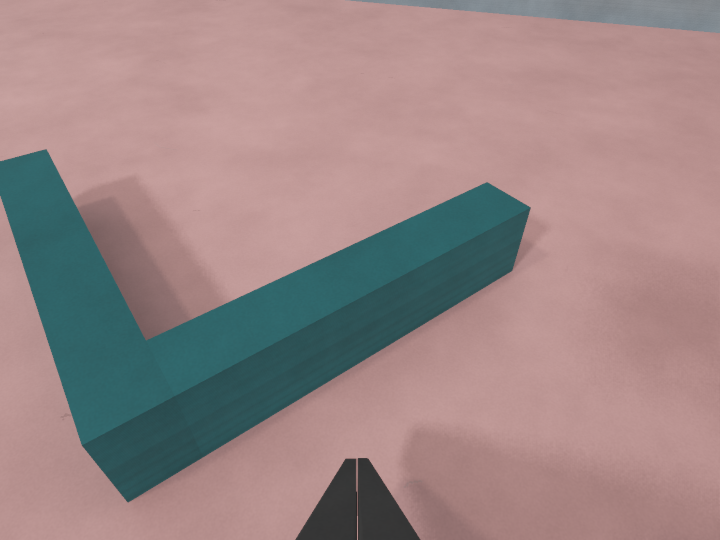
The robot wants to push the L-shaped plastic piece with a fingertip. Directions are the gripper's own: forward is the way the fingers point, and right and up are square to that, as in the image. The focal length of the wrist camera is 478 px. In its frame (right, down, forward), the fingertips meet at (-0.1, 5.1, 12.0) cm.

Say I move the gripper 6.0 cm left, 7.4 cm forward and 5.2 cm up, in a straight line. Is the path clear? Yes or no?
No

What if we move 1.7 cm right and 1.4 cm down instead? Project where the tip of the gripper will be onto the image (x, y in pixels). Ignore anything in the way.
(422, 522)

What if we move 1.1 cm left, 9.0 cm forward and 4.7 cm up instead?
(330, 253)

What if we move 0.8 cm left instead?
(324, 473)

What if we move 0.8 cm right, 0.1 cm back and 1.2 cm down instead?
(389, 518)

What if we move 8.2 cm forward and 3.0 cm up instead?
(356, 296)

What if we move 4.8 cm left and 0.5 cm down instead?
(166, 494)

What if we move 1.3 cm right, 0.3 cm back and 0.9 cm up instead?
(408, 442)
